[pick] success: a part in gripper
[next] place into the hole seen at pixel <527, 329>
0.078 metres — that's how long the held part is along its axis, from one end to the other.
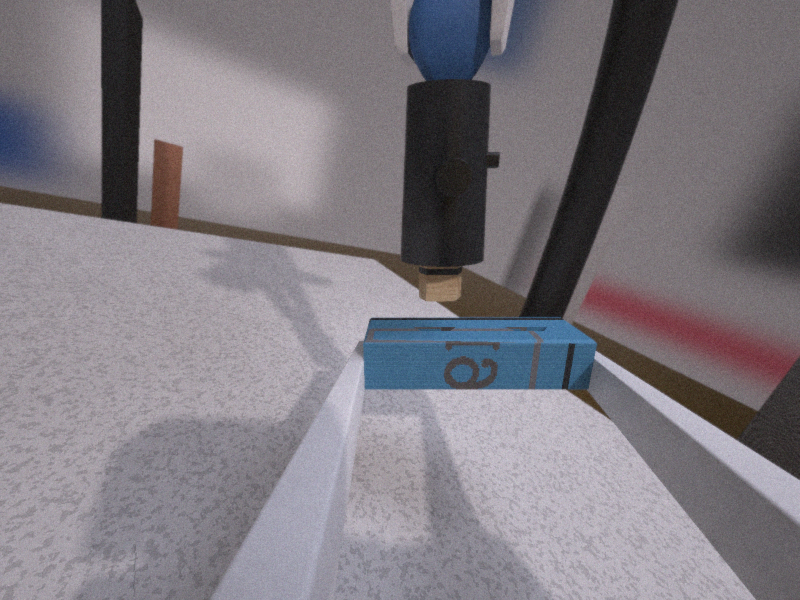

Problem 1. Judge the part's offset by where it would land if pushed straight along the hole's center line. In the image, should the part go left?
No
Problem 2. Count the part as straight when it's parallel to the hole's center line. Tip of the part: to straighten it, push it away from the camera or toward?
Toward
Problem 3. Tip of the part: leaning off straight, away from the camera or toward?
Away
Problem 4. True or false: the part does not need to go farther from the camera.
False
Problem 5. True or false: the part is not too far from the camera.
True
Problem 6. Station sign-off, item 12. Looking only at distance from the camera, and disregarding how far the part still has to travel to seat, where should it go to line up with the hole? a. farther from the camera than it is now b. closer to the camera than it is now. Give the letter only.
a
